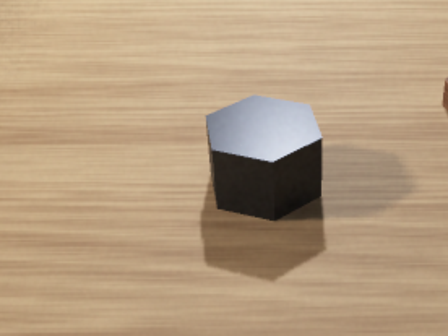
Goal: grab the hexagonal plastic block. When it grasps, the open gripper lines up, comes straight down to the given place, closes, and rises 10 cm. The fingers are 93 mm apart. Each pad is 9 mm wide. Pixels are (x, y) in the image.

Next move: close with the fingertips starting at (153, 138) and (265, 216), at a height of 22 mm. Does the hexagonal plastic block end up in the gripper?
No.
